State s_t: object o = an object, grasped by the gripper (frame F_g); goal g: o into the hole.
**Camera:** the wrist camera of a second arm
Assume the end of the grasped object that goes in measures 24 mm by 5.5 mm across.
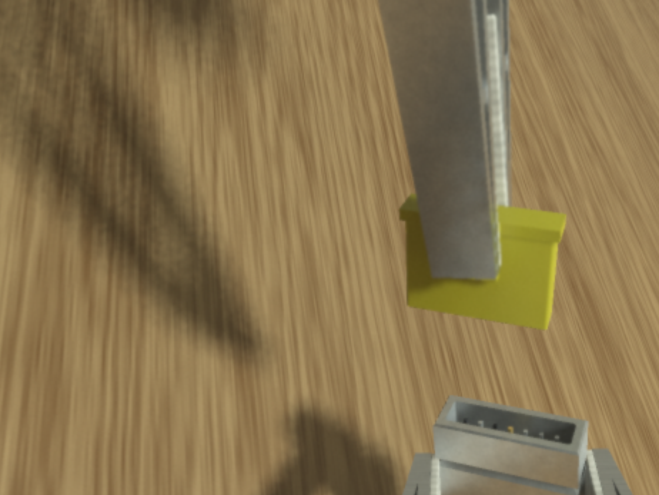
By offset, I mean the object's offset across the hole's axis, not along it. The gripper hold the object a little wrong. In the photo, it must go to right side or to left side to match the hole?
Right side
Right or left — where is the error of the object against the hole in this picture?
Left
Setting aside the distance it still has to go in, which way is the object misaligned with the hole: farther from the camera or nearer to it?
Nearer
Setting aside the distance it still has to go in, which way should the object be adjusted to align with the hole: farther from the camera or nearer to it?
Farther
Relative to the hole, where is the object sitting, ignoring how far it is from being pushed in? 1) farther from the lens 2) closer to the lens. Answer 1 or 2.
2
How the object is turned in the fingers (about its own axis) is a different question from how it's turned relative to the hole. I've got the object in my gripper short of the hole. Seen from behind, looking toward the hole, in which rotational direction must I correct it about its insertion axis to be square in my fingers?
Counter-clockwise
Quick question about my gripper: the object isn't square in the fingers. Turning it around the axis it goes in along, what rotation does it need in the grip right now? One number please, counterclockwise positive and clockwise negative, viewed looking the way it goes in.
3.0°
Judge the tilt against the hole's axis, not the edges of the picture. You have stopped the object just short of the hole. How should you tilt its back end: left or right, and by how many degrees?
Left, 3.8°
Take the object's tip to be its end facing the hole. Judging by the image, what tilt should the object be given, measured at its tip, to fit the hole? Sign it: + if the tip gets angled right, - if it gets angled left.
3.8°
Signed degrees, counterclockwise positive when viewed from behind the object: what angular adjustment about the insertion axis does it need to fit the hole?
-3.8
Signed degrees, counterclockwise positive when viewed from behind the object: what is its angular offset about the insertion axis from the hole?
+3.8
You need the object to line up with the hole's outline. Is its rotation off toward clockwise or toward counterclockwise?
It's off toward counterclockwise.
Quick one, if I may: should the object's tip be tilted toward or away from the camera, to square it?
Toward
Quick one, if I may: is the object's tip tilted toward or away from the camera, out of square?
Away
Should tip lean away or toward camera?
toward
